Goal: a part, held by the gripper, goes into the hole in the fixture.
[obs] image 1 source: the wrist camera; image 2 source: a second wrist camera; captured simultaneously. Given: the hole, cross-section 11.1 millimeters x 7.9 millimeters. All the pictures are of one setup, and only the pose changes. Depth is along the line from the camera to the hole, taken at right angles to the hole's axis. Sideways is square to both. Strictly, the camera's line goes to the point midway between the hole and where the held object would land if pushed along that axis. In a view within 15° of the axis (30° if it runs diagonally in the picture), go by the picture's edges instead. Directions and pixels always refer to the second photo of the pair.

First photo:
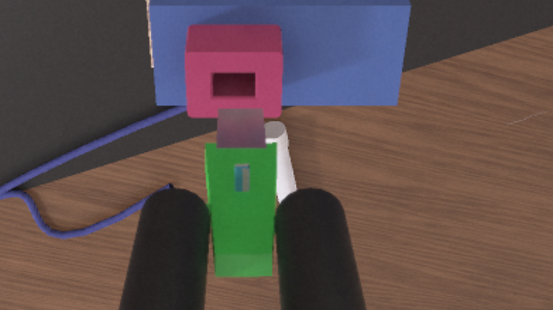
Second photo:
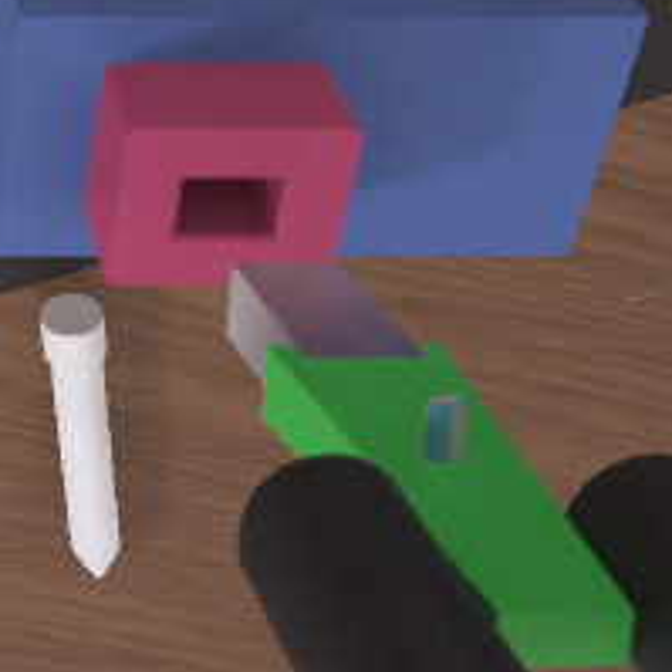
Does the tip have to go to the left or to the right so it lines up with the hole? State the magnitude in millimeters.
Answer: left, 1.1 mm
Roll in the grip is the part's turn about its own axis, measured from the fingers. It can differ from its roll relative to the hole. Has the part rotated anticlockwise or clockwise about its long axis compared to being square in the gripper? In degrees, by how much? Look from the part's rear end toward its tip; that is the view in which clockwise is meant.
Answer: 0°
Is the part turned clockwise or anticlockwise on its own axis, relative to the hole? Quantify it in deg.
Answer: 0°
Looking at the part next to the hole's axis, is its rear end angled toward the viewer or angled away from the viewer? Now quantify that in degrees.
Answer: toward, 15°
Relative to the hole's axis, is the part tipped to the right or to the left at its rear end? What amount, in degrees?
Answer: right, 8°
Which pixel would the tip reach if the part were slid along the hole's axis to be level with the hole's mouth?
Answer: [245, 215]

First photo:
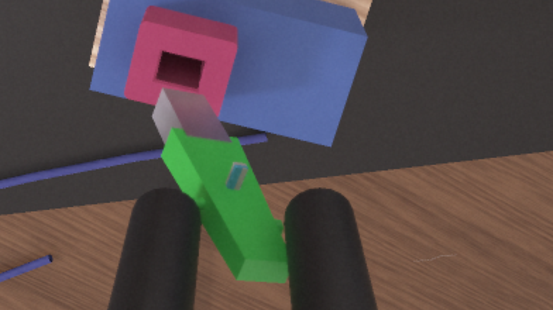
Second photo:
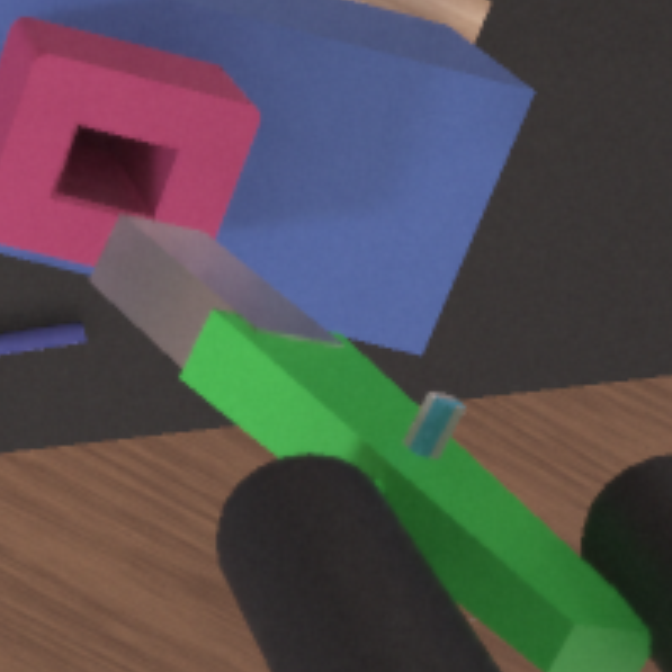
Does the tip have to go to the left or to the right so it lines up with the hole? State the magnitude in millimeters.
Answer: right, 1.8 mm
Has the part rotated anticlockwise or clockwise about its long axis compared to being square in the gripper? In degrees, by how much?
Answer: clockwise, 22°
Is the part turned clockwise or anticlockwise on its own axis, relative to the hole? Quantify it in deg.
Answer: clockwise, 6°
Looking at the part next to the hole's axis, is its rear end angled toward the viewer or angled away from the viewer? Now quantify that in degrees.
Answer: away, 15°
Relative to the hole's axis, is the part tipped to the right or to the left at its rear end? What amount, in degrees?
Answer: right, 14°
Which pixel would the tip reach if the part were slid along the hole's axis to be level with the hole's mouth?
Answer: [117, 206]

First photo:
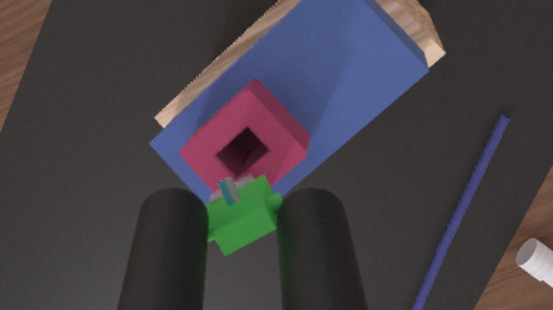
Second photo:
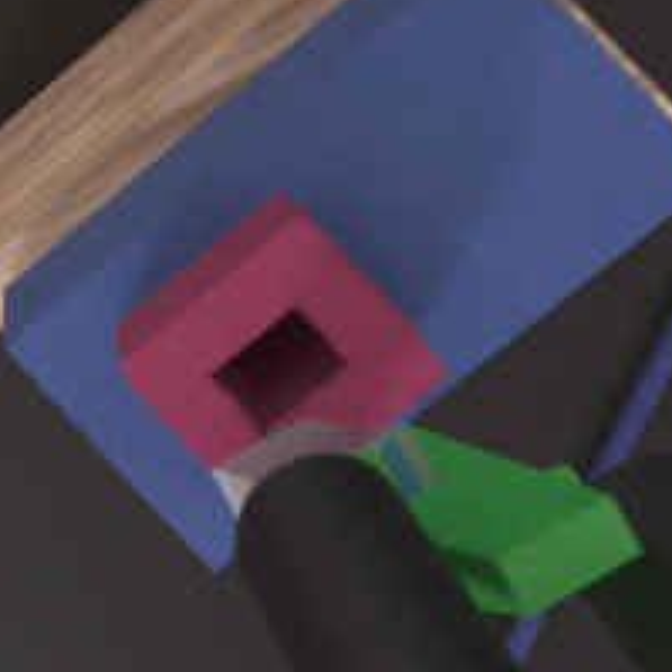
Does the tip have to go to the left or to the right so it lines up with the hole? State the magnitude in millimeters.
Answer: right, 4.7 mm
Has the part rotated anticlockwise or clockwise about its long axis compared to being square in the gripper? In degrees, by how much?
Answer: anticlockwise, 27°
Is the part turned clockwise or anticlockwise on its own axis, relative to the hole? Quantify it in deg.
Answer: clockwise, 16°
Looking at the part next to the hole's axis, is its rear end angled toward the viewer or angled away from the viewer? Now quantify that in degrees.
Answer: toward, 12°
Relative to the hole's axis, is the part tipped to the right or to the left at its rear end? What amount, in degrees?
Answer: right, 18°
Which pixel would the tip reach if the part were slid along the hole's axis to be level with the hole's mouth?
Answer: [269, 468]

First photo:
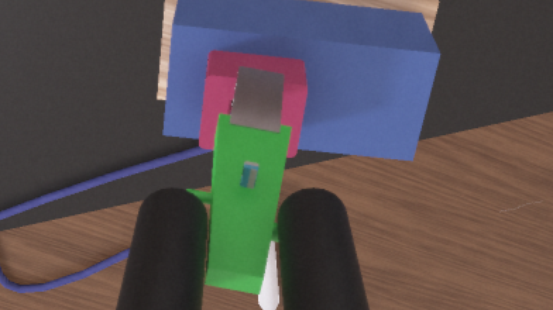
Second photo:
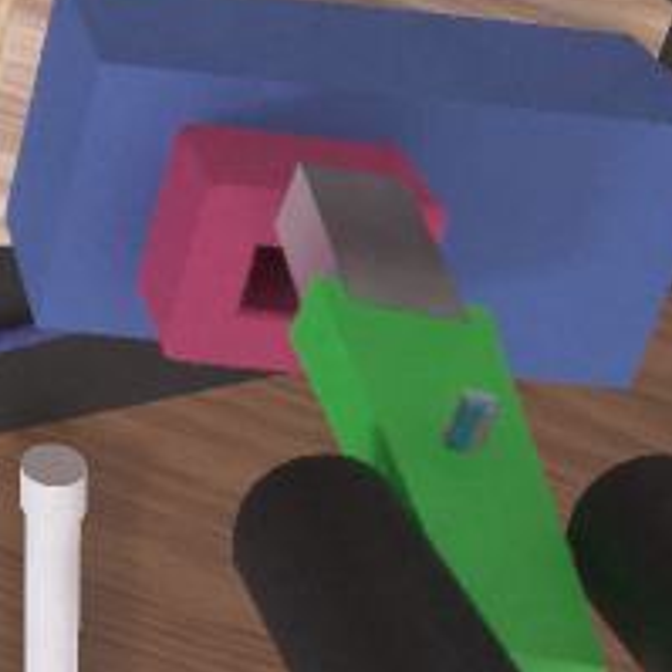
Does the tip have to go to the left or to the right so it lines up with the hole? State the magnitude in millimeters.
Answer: left, 7.3 mm
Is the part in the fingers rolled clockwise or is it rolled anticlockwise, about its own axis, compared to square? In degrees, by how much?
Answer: clockwise, 9°
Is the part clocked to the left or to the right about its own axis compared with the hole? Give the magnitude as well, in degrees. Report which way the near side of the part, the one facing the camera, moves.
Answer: right, 3°
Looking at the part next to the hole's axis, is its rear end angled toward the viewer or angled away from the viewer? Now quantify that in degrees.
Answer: away, 1°
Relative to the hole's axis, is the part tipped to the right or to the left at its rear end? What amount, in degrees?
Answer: left, 6°
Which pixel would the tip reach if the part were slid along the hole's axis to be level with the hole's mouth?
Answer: [335, 193]
